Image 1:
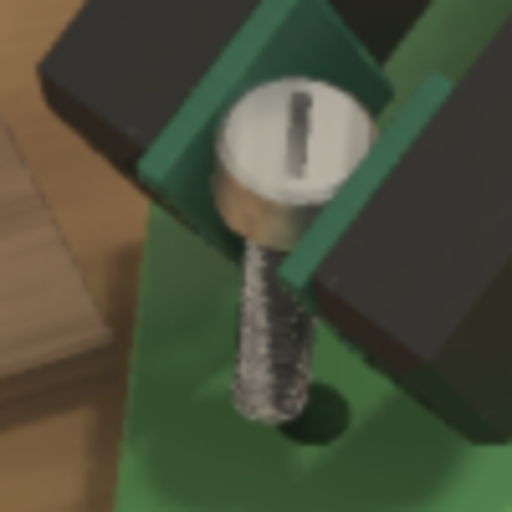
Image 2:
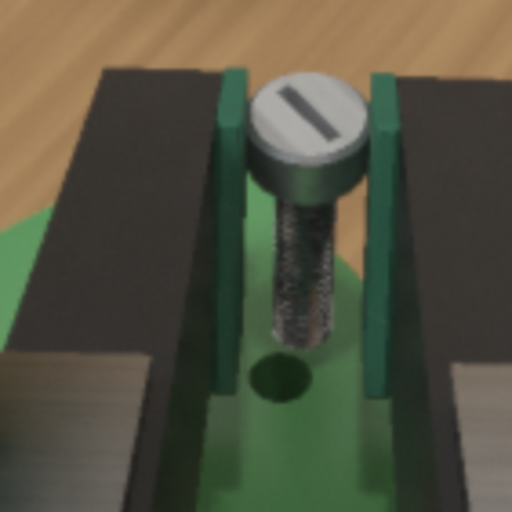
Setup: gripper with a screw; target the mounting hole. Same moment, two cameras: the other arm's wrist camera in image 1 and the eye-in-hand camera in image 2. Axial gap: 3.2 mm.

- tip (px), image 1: [268, 393]
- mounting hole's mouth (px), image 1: [311, 413]
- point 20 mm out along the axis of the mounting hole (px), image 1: [336, 217]
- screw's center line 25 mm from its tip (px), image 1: [297, 137]
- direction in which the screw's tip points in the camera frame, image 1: [-0.01, 0.48, 0.88]
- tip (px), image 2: [301, 328]
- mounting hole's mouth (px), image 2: [280, 377]
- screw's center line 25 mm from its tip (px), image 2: [308, 115]
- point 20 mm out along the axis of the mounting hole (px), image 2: [283, 213]
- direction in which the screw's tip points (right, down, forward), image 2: [-0.04, 0.69, 0.72]
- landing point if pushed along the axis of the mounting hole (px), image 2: [301, 352]
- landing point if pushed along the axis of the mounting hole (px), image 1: [265, 423]

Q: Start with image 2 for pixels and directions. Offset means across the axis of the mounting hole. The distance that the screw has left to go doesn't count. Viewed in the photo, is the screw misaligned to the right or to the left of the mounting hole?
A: Right

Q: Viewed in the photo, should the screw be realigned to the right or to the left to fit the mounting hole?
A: Left

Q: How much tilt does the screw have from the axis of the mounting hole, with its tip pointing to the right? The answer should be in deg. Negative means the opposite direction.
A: 0

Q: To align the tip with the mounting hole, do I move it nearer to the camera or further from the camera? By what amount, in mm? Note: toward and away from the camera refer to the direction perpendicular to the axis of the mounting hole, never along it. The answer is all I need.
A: nearer, 2.7 mm

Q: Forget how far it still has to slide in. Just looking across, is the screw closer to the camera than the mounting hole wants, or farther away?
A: farther away

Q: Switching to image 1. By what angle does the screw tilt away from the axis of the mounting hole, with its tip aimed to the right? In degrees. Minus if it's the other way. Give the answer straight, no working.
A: 0

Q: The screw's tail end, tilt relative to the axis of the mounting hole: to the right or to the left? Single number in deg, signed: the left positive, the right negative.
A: 0
